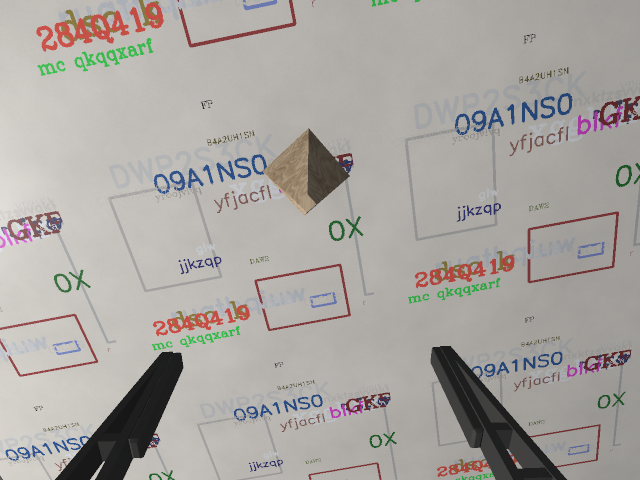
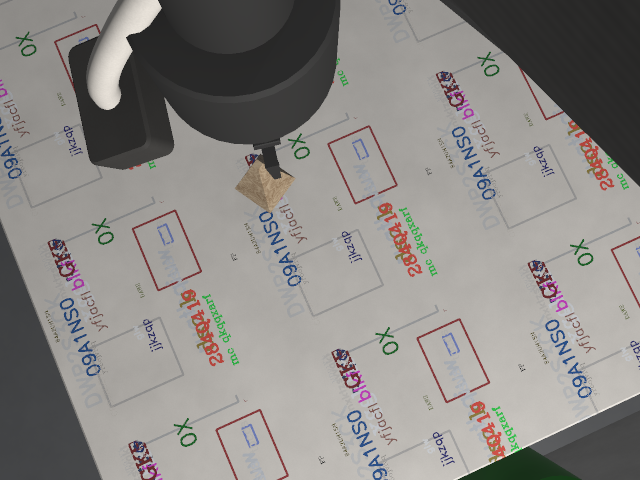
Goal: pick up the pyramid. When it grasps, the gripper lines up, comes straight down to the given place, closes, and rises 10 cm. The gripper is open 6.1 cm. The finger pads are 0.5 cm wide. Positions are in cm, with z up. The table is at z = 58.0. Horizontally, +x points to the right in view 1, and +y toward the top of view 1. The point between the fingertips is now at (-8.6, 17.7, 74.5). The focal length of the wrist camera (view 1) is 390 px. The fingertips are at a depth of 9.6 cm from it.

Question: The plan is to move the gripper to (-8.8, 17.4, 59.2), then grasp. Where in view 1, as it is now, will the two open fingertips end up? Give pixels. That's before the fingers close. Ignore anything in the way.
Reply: (254, 204) and (353, 203)

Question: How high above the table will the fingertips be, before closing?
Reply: 1.2 cm

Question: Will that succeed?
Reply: No
